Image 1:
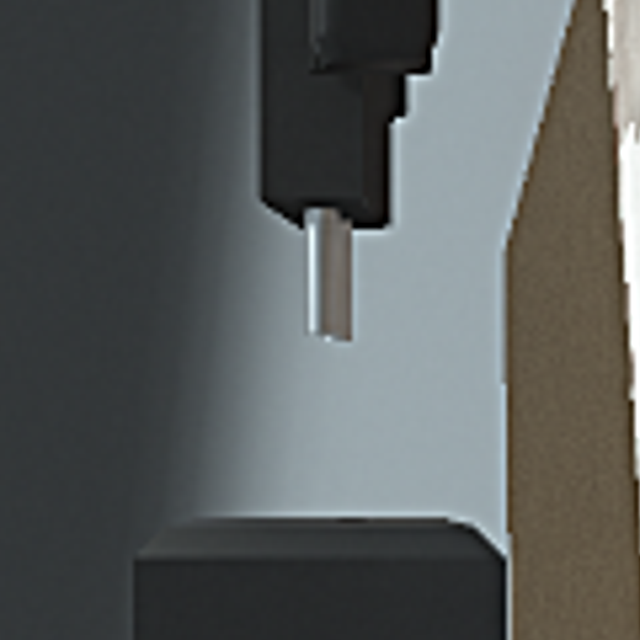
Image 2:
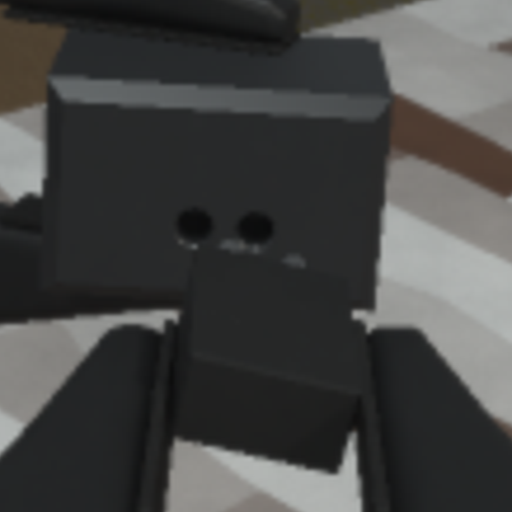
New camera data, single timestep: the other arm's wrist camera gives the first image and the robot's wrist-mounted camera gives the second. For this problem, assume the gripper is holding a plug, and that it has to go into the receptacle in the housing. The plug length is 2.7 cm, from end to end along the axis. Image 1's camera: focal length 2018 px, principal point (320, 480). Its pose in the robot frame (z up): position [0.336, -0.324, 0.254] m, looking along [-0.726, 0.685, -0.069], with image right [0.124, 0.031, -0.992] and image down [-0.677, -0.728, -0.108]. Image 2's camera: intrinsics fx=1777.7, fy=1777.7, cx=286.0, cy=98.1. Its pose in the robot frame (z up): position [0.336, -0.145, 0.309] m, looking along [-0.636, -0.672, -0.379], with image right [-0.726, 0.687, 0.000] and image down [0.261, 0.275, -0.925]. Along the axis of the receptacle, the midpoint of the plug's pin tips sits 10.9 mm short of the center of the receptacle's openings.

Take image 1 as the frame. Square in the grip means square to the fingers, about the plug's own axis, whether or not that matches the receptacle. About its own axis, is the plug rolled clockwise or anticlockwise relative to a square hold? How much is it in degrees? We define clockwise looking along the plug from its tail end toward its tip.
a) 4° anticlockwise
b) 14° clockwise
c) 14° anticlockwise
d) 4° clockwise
b

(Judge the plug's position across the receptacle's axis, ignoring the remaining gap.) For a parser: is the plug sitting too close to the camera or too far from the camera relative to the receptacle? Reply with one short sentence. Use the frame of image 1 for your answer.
It is too far from the camera.

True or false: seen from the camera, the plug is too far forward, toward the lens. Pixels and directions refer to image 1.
False

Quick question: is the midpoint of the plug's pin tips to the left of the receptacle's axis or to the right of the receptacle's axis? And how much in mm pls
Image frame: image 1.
Left, 1.8 mm

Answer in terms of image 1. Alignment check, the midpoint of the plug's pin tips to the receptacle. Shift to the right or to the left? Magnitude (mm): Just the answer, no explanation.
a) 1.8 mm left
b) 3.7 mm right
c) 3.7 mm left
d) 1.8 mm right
d

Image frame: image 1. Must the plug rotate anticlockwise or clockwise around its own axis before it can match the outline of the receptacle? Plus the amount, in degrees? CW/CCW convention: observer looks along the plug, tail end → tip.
Anticlockwise, 11°

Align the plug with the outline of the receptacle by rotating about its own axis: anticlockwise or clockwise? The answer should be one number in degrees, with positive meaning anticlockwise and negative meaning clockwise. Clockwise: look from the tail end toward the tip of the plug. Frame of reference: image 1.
11

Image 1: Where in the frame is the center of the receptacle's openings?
(359, 520)

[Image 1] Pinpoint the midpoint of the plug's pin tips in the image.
(329, 337)

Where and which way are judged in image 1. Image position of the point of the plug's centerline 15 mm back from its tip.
(329, 88)

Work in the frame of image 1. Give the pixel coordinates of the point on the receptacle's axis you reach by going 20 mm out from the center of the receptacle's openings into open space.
(359, 179)

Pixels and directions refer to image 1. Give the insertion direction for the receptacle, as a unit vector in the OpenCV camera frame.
[0.00, 1.00, 0.00]

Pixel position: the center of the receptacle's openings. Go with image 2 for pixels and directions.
(224, 229)

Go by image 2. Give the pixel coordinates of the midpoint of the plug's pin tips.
(261, 260)

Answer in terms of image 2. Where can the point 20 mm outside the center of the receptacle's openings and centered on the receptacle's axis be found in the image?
(217, 326)

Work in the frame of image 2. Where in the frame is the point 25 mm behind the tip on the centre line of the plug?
(264, 404)

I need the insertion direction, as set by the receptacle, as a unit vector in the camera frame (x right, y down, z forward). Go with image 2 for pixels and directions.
[-0.01, -0.28, 0.96]

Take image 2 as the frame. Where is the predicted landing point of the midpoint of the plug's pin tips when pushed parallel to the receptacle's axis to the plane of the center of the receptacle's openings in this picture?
(261, 211)

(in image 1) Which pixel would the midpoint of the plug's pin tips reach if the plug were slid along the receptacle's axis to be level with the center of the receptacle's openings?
(329, 519)

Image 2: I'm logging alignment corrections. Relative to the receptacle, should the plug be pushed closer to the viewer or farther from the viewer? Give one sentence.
It should be pushed farther from the viewer.

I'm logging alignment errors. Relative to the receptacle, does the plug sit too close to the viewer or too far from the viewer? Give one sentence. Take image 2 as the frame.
It sits too close to the viewer.
